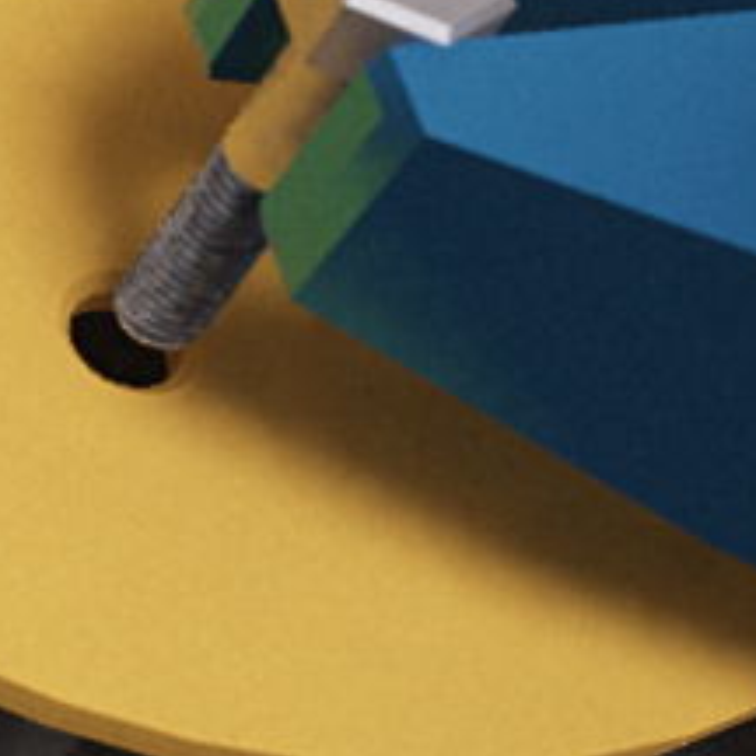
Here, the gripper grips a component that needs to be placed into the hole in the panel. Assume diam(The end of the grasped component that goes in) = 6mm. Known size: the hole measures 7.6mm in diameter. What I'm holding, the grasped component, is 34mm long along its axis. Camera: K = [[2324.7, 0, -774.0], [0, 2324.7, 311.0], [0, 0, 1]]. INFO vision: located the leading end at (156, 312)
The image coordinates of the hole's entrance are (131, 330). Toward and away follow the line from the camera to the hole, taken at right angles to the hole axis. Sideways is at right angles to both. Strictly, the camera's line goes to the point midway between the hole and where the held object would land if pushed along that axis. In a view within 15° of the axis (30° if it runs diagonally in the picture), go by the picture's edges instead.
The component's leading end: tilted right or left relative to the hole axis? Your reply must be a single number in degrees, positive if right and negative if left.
0
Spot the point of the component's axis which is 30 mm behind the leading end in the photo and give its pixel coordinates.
(380, 10)
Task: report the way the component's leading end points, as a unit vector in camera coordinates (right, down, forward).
[-0.07, 0.54, 0.84]
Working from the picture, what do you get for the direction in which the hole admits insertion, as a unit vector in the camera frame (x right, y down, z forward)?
[-0.07, 0.54, 0.84]
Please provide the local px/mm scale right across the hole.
16.0
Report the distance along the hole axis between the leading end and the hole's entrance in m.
0.0023 m
